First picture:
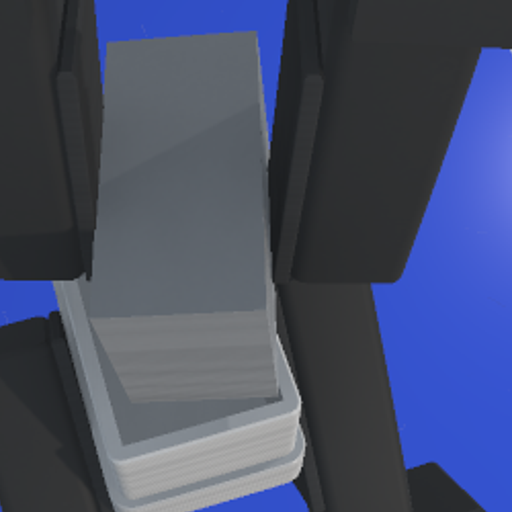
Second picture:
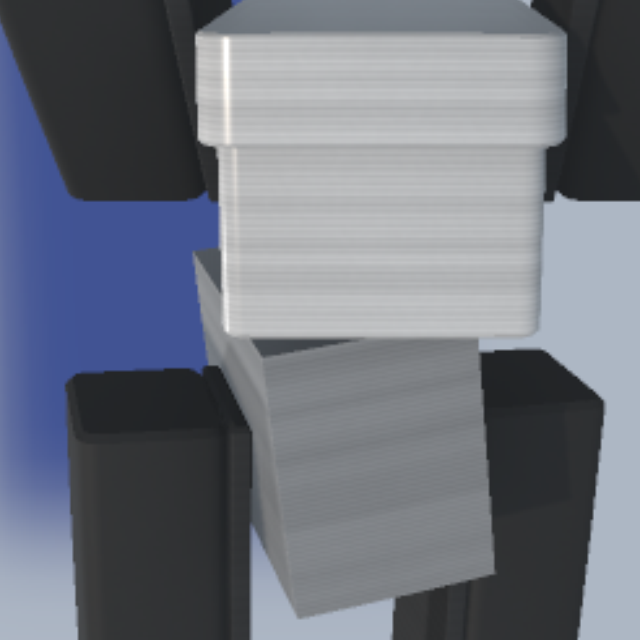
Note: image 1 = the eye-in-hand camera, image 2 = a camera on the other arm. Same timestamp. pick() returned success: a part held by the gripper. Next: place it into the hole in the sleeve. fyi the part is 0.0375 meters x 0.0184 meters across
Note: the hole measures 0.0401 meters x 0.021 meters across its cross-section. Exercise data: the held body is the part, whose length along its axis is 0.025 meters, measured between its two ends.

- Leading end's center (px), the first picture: (204, 266)
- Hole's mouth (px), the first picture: (160, 288)
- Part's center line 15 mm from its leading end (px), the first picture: (189, 207)
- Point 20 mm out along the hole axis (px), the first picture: (150, 205)
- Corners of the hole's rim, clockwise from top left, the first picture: (52, 188), (194, 151), (283, 400), (122, 446)
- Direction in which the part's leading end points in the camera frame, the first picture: [0.11, 0.46, 0.88]
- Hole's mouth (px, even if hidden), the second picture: (381, 263)
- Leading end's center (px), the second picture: (316, 280)
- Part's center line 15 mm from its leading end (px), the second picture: (333, 425)
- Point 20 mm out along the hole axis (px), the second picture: (381, 457)
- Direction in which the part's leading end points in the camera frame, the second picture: [-0.09, -0.97, -0.23]
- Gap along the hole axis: 1.8 mm
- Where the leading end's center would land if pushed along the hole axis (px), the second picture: (316, 262)
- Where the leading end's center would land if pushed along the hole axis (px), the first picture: (204, 273)
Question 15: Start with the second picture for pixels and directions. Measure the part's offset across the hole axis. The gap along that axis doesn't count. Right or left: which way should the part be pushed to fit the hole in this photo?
It should be pushed to the right.
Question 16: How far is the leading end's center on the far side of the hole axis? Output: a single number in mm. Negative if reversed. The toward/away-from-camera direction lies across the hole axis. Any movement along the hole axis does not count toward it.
+0.6
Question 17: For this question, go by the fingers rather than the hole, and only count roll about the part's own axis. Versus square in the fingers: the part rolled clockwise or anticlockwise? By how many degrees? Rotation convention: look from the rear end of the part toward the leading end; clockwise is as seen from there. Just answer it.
0.1° anticlockwise
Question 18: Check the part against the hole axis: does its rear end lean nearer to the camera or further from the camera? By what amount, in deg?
0.1° further
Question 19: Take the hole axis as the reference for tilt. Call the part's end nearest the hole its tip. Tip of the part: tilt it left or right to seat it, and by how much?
Right by 5.3°
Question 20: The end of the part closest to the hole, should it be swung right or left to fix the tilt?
It should be swung right.
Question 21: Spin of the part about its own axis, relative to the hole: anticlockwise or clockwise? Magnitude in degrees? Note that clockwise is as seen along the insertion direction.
16.6° clockwise
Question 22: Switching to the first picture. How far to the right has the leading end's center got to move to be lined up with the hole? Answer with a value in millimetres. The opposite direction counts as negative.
-6.0
